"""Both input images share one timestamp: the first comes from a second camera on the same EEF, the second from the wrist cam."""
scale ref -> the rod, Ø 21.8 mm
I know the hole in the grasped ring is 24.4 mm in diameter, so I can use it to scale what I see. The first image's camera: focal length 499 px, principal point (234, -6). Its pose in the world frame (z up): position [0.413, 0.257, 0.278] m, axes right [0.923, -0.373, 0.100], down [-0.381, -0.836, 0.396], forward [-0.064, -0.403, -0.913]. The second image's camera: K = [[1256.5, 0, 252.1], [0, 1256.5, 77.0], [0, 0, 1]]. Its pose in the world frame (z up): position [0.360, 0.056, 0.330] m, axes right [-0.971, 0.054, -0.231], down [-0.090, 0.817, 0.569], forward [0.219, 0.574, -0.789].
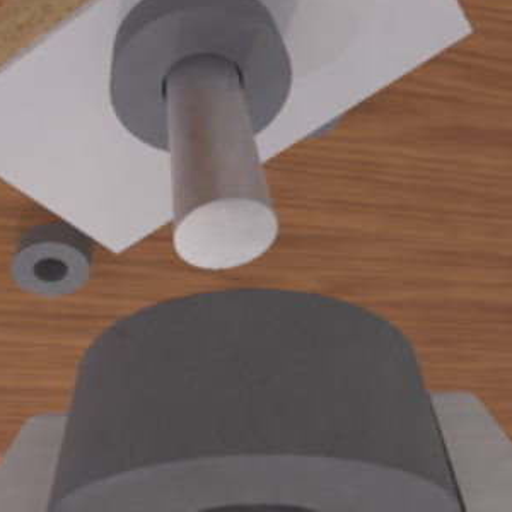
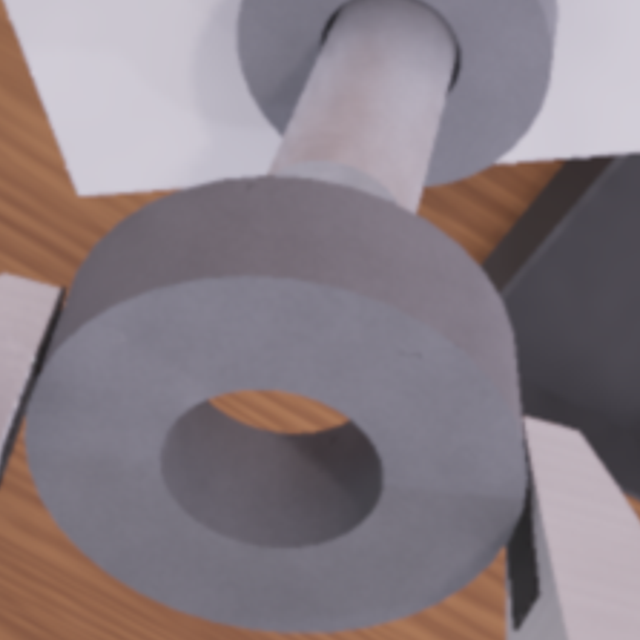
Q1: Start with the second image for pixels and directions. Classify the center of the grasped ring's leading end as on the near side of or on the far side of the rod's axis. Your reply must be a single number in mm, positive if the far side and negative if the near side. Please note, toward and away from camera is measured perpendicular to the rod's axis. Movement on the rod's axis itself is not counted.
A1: 0.0

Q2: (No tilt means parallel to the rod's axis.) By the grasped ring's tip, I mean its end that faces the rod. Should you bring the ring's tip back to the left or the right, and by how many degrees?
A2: The right, 8°

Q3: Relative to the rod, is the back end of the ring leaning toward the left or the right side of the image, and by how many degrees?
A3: Toward the right side, 8 degrees
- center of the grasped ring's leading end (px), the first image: (248, 381)
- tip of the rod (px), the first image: (226, 235)
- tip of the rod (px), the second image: (329, 227)
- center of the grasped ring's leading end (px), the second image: (285, 360)
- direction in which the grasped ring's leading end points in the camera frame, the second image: [0.11, -0.51, 0.85]
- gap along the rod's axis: 26.9 mm
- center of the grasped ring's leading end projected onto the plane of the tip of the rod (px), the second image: (330, 227)
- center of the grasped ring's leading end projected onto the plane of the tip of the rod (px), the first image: (225, 235)

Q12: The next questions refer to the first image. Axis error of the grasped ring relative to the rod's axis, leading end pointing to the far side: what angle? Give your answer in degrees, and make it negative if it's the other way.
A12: -2

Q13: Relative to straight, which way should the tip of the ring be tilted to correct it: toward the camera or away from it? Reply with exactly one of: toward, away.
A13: away
